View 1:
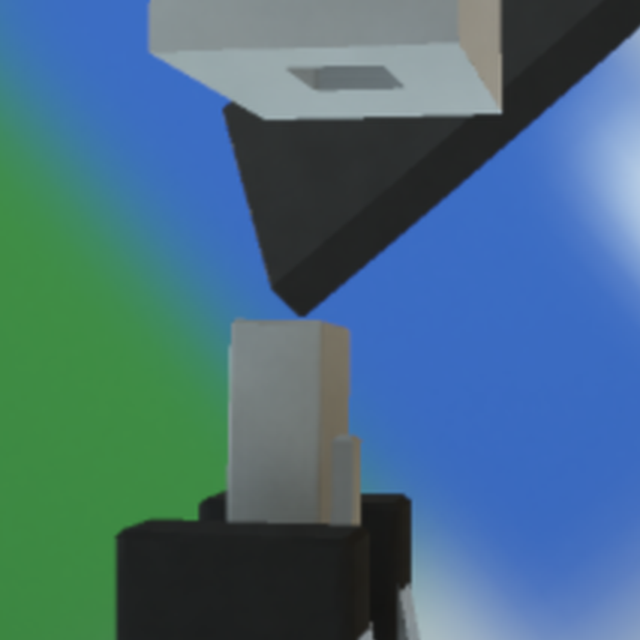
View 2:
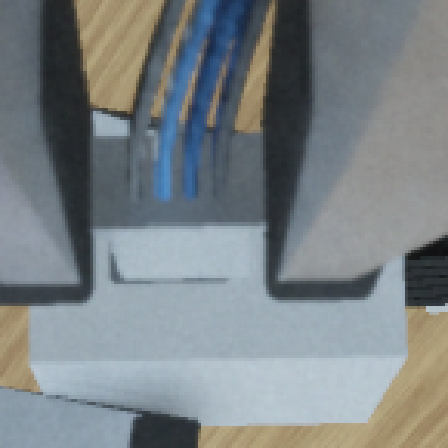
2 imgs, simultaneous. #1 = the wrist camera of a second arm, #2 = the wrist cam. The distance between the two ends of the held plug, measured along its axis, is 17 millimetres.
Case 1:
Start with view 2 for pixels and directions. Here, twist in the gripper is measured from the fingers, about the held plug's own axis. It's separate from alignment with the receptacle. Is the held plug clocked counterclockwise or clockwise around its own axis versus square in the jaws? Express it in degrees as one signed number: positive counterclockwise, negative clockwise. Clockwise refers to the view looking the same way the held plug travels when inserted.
0
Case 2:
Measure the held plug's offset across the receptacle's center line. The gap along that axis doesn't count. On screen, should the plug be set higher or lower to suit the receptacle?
higher
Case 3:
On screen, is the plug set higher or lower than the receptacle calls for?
lower
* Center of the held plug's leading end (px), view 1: [293, 323]
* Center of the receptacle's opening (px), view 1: [347, 78]
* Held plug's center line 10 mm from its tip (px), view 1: [290, 464]
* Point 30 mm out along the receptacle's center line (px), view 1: [349, 506]
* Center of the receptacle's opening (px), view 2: [170, 247]
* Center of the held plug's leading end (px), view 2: [187, 240]
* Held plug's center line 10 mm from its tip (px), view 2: [181, 207]
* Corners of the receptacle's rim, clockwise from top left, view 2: [108, 213], [230, 211], [231, 282], [109, 284]
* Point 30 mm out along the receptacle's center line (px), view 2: [166, 142]
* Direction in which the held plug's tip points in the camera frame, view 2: [-0.01, 0.25, 0.97]
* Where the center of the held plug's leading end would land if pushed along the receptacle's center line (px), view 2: [187, 291]
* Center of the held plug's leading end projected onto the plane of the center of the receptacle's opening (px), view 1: [293, 83]
